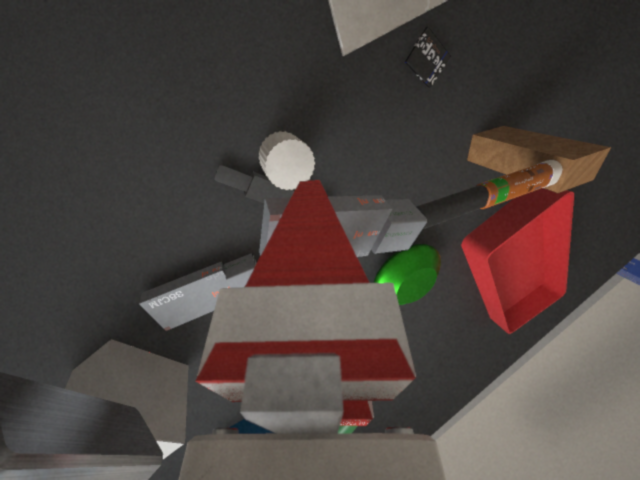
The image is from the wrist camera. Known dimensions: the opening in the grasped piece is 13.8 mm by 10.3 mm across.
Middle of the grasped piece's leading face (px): (408, 224)
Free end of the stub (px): (418, 218)
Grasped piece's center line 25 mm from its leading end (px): (363, 227)
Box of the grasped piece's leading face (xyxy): [391, 198, 428, 250]
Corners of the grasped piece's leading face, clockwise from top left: (408, 198), (428, 220), (408, 250), (391, 227)
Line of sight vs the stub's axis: 56°
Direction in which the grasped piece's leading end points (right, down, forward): [0.93, -0.08, 0.36]
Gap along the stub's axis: 9 mm
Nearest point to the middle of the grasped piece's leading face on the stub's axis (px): (403, 223)
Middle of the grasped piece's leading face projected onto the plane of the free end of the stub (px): (424, 218)
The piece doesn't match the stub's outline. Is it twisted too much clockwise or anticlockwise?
clockwise
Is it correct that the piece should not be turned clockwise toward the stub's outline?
Yes
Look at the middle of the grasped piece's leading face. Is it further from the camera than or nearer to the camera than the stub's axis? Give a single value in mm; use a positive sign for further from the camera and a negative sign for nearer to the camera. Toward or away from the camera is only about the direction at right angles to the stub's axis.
-4
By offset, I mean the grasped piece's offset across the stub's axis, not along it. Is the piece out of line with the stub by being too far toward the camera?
Yes
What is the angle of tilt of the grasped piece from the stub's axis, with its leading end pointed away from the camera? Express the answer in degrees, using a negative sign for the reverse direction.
12
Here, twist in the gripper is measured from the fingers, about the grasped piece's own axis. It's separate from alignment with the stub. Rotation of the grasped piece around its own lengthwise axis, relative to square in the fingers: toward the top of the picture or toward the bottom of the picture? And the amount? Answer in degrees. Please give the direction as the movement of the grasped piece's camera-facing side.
0°
